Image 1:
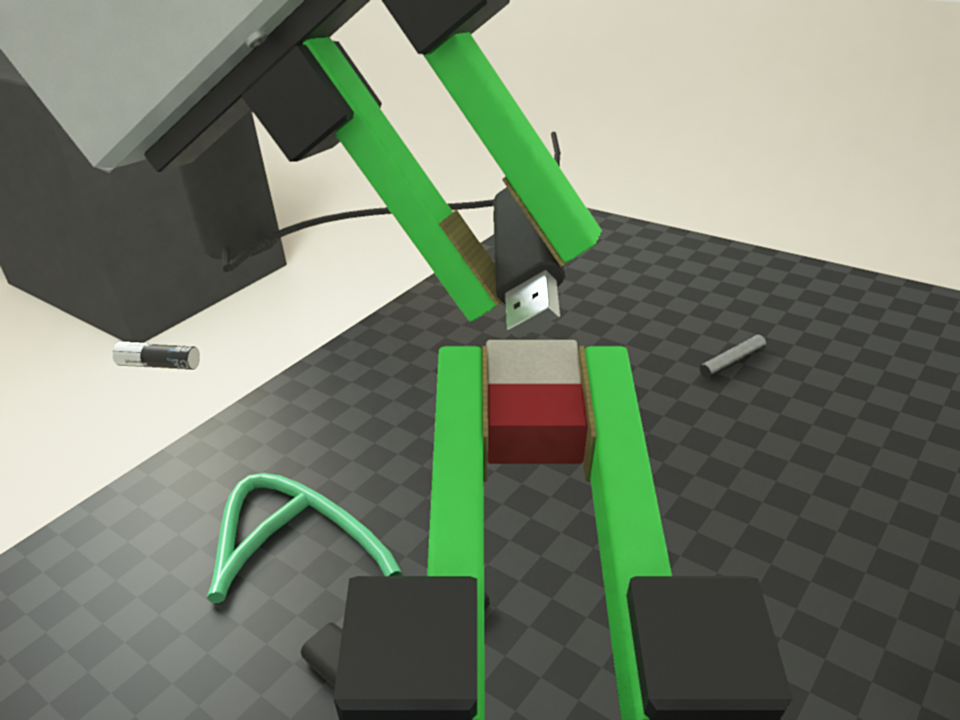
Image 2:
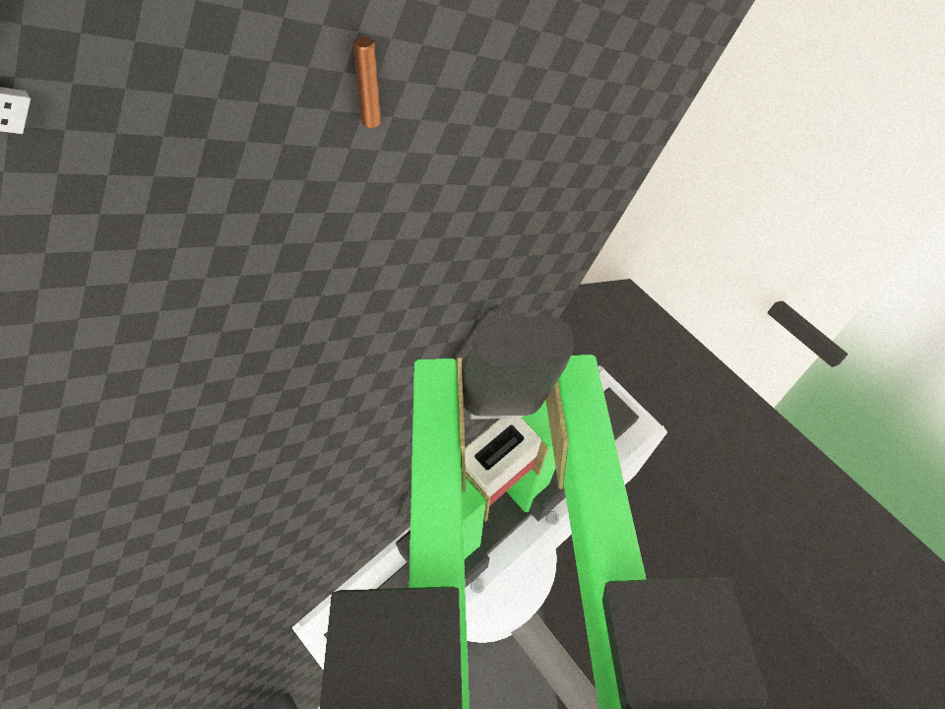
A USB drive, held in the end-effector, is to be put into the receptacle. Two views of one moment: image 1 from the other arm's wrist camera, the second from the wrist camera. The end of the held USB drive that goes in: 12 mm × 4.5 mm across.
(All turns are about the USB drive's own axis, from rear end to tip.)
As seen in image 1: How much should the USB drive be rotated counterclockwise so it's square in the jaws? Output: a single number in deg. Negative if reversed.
-0.2
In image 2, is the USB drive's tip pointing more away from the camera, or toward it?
away
